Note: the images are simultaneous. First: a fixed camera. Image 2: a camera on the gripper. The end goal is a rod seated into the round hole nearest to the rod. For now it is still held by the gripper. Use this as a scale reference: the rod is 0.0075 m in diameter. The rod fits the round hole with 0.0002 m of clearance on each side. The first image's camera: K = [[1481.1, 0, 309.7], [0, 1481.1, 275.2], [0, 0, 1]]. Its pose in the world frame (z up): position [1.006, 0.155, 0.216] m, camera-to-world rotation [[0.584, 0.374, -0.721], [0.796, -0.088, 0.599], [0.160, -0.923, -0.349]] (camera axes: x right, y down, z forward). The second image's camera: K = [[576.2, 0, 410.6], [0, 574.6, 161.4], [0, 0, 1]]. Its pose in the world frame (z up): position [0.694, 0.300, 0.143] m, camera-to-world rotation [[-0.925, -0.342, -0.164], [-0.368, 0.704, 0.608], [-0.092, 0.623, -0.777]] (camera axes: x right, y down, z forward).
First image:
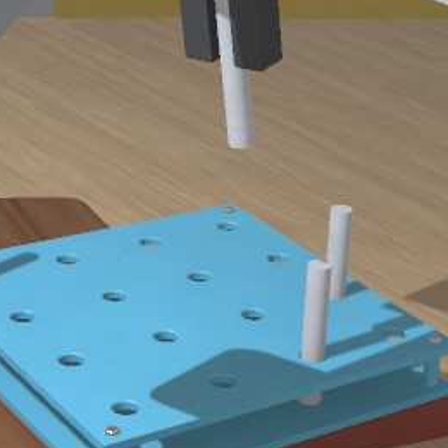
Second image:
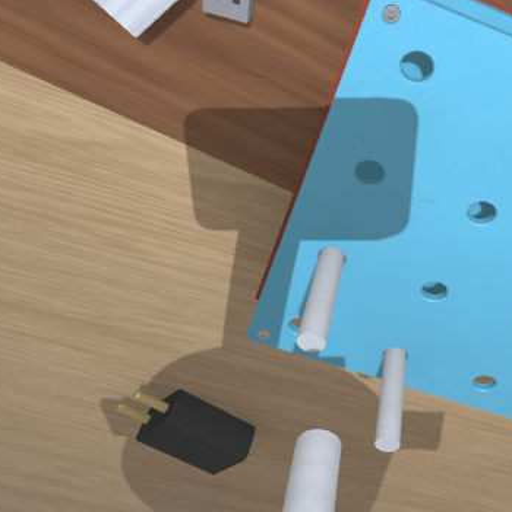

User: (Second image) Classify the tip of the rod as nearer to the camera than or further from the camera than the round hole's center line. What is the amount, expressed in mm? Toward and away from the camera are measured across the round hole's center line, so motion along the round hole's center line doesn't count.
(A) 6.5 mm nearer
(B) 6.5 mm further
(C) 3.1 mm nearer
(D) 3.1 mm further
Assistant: D
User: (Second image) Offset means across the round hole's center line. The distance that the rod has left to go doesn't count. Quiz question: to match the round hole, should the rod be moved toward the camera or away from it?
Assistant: Toward it
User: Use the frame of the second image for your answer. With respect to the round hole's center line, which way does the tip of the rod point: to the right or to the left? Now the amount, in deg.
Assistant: 2° left
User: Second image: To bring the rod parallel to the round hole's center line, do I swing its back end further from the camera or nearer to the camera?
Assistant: Further
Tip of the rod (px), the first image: (241, 143)
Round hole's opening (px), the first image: (223, 380)
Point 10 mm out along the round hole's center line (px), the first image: (224, 351)
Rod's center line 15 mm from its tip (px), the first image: (237, 94)
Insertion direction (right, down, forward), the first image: [-0.07, 0.91, 0.41]
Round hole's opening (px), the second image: (369, 173)
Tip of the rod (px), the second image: (318, 445)
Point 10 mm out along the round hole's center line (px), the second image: (365, 195)
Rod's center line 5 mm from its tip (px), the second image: (314, 472)
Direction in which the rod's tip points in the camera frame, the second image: [-0.01, -0.41, 0.91]
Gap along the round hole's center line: 75.7 mm
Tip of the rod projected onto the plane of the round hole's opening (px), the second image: (369, 183)
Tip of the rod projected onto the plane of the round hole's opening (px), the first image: (229, 376)
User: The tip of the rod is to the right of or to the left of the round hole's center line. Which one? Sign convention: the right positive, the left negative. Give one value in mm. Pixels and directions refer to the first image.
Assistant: +1.8
